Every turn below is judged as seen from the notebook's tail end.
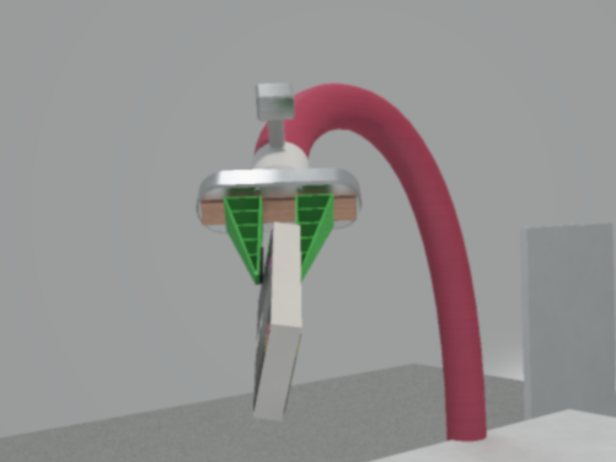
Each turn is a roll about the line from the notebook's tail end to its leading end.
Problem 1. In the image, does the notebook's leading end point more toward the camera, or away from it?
toward
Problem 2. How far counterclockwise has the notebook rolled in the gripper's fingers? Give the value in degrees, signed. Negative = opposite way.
12
